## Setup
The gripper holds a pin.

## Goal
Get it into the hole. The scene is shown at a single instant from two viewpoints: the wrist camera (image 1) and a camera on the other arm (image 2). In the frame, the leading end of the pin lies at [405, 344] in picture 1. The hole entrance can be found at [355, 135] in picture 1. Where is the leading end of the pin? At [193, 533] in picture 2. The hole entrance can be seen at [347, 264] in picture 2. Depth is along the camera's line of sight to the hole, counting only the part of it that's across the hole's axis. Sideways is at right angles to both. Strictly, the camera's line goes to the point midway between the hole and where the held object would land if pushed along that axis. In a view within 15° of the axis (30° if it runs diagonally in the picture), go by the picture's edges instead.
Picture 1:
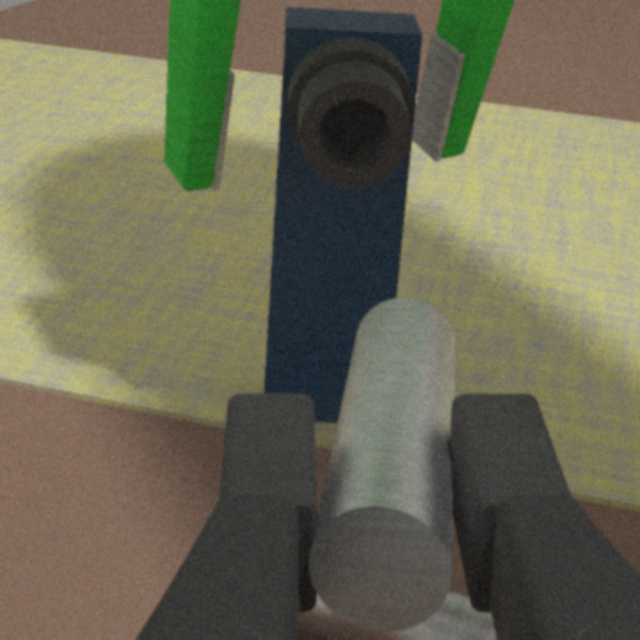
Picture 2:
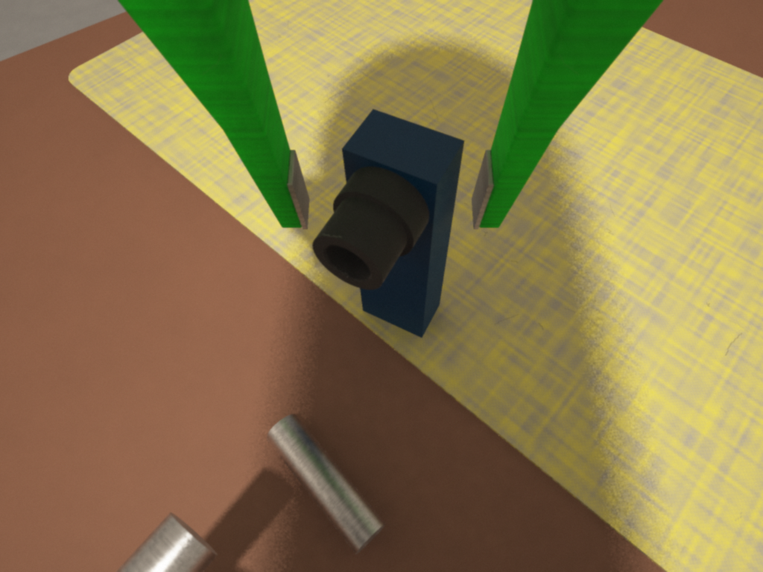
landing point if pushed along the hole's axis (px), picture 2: [359, 277]
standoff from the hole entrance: 70 mm
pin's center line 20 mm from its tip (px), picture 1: [397, 416]
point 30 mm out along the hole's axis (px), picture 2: [284, 358]
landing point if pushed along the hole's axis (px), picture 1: [371, 156]
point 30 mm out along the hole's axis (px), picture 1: [365, 197]
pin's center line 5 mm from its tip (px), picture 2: [174, 555]

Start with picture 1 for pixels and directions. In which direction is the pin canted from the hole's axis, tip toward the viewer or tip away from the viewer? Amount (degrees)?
7° away

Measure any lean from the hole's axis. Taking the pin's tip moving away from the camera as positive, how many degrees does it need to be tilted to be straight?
-7°

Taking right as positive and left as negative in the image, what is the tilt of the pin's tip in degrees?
7°

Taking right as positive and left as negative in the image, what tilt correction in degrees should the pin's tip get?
-7°

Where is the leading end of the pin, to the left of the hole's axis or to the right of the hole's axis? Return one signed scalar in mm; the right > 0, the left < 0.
2

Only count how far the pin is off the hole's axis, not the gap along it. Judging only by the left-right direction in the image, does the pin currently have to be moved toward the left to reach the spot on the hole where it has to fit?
Yes

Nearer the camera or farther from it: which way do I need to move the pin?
Nearer the camera.

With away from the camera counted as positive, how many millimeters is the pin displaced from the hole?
5 mm

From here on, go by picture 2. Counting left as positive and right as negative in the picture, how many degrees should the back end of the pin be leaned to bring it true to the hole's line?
-10°
